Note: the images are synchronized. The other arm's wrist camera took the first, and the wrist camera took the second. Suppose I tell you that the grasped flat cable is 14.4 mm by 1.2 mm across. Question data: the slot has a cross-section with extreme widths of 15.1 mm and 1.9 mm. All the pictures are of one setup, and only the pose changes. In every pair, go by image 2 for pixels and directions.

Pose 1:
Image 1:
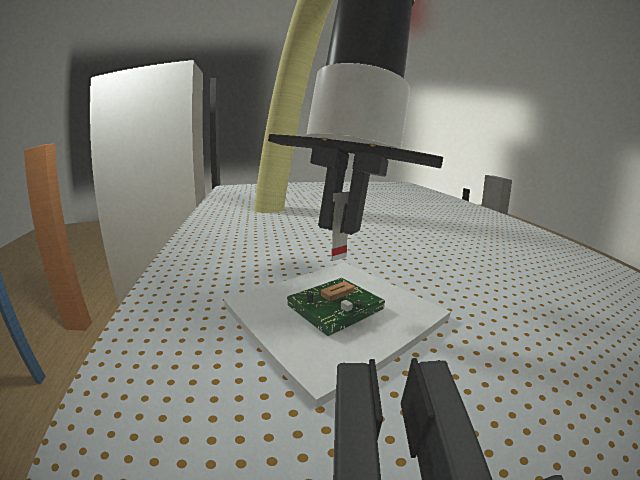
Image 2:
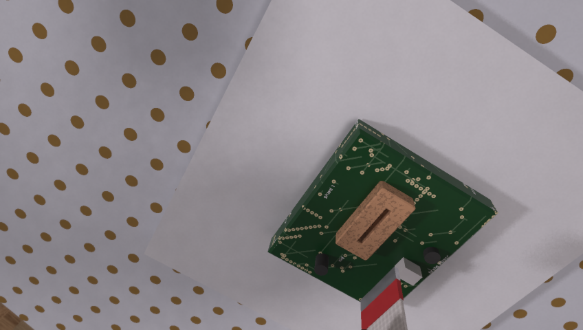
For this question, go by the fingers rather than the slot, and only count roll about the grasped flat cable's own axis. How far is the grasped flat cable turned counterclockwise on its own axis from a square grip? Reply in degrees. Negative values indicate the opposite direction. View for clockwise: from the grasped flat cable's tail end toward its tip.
-30

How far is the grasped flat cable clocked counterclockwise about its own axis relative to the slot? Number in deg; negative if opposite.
0

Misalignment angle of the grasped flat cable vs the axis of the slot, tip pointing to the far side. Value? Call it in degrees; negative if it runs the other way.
0

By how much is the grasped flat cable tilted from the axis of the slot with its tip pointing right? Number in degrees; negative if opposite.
0

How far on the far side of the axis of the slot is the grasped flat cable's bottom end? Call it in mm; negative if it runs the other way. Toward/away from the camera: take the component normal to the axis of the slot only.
-0.3

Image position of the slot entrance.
(373, 227)

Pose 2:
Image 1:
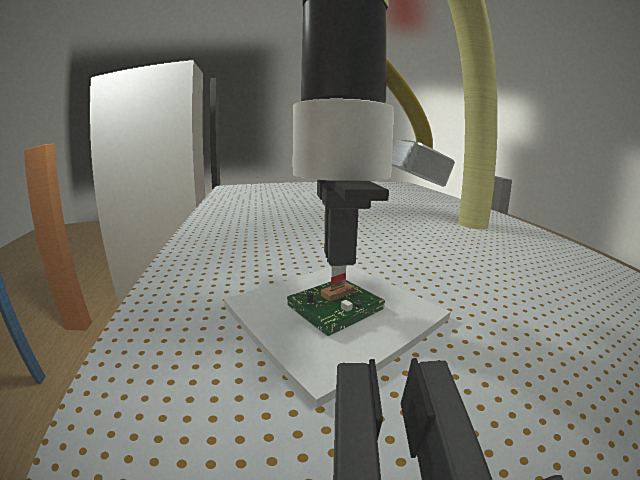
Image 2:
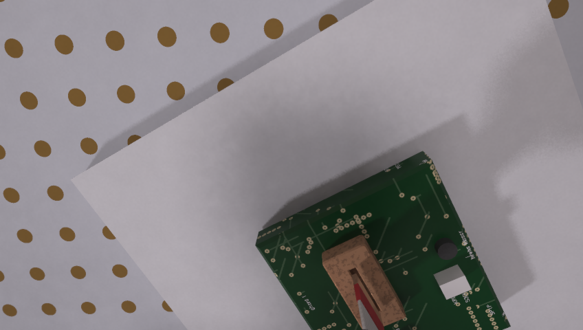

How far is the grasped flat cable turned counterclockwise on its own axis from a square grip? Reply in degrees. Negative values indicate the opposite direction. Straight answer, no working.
+30

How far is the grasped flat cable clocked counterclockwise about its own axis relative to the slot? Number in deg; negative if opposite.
0

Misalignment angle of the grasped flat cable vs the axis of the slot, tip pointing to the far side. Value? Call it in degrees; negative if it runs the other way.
0

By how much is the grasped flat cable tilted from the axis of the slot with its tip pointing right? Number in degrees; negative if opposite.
0

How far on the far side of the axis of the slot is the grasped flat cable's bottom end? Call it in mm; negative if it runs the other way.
-0.2

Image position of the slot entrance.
(365, 291)

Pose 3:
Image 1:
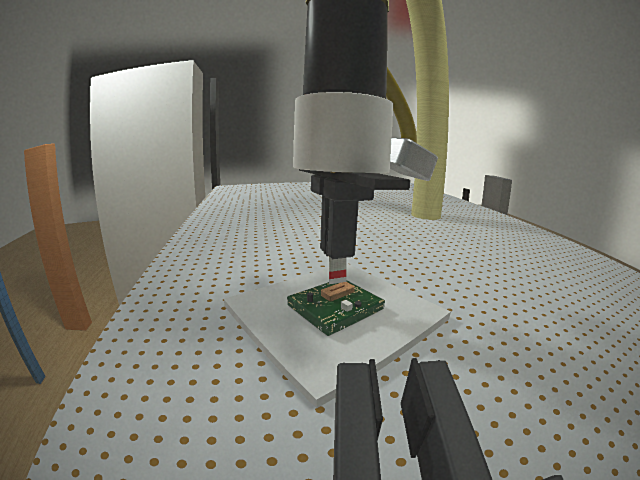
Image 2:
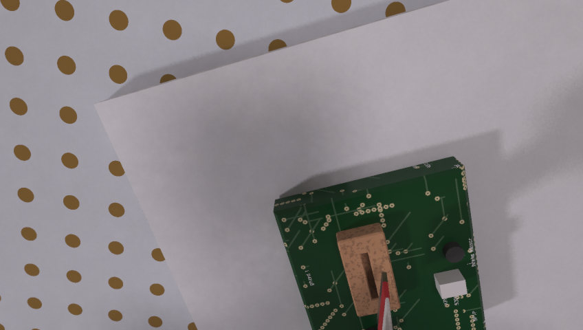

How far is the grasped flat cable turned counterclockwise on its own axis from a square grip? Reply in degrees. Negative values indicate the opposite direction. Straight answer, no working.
0

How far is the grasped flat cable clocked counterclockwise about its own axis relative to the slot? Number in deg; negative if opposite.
-16

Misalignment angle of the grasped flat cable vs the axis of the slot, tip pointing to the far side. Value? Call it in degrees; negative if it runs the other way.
+4

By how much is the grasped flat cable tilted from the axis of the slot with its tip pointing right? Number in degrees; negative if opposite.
+7

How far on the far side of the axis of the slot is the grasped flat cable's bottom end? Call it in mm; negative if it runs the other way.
+1.9

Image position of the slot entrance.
(370, 277)

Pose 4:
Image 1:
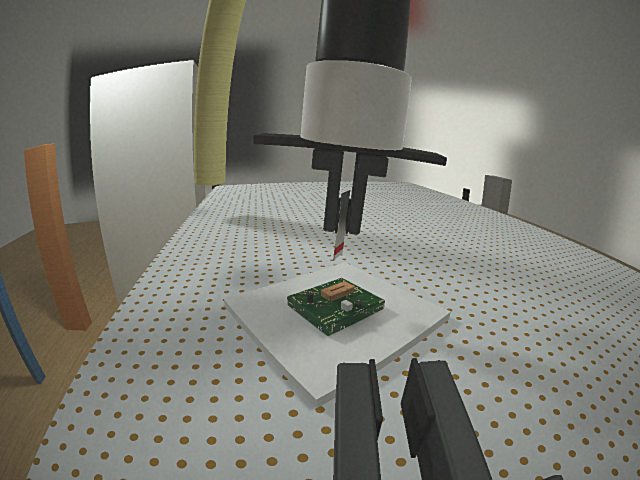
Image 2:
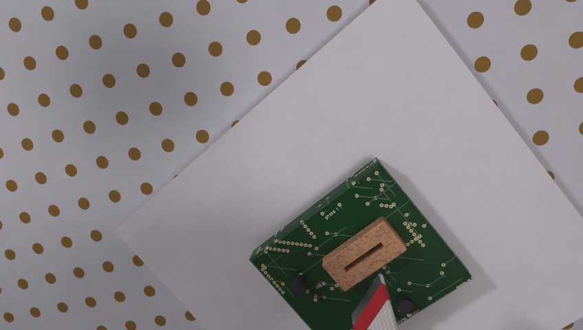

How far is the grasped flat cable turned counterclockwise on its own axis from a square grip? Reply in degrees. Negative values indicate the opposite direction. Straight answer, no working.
-25

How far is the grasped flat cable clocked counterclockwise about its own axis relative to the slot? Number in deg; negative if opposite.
+24

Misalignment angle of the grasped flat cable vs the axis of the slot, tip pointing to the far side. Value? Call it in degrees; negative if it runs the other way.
-6

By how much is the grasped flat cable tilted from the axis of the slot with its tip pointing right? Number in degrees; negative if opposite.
-4

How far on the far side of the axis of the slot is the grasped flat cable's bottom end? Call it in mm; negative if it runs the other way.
-2.6

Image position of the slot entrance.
(363, 258)
